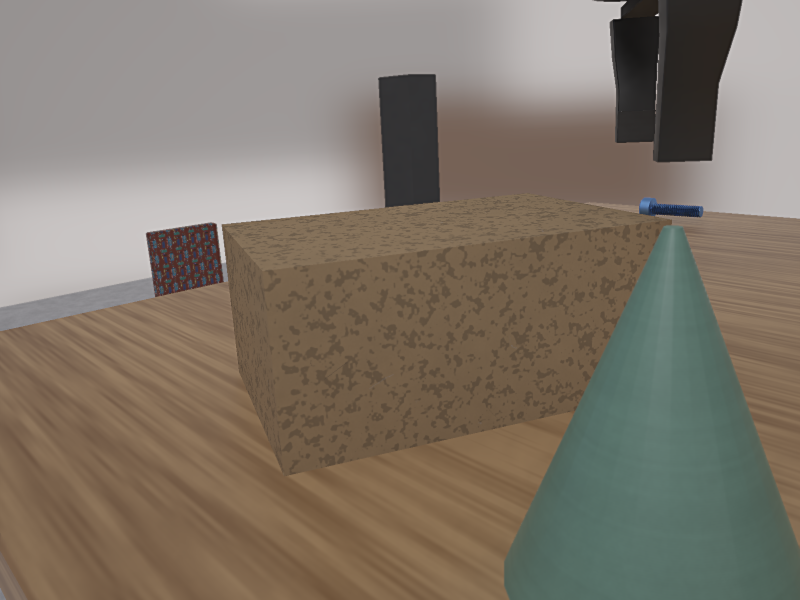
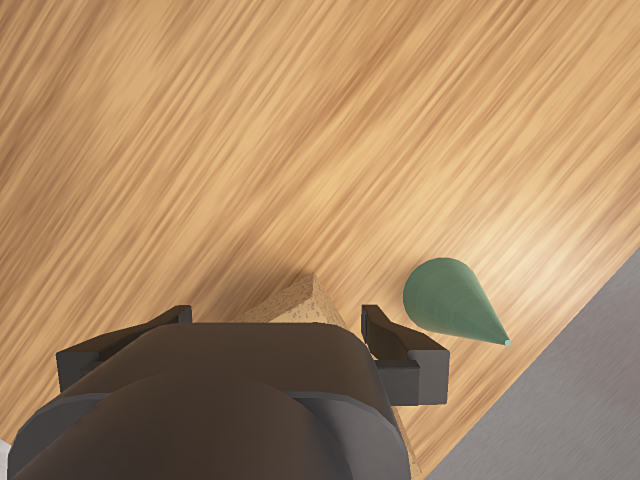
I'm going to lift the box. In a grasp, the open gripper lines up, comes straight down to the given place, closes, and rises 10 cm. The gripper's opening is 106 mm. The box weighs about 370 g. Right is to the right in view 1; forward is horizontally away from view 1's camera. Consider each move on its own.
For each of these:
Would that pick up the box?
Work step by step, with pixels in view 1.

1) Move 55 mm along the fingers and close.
Open fingertips: [670, 305] and [631, 248]
Their height above the table: 49 mm
Way in: clear.
The fingers overlap it by 28 mm from their tips.
They meet a corner or a slope.
That's too steep for friction to hold.
Answer: No

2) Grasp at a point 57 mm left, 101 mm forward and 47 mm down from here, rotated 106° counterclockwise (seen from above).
Open fingertips: [405, 230] and [580, 218]
Their height above the table: 57 mm
Way in: clear.
Between the pads: nothing. They close 9 mm to the side of it.
Answer: No
